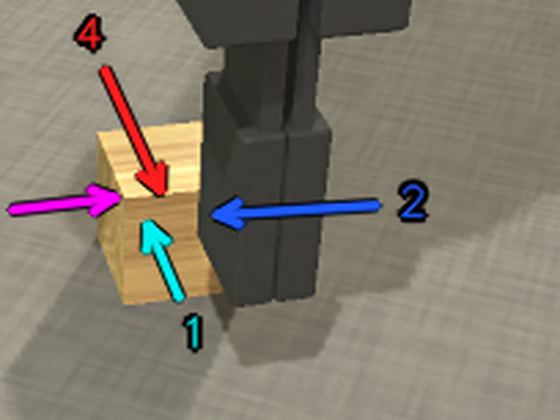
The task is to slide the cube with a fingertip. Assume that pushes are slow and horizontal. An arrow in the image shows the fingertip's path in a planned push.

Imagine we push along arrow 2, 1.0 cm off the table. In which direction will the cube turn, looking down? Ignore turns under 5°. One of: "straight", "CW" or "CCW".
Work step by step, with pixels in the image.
The push goes from [375, 205] to [217, 214].
In the image, it goes mostly left.
The center of mass is at [171, 211]. Projected to the push's height, it's at [171, 217].
The push's line passes through the center of mass.
Pushing left, through the center of mass, slides it with almost no turn.
Answer: straight
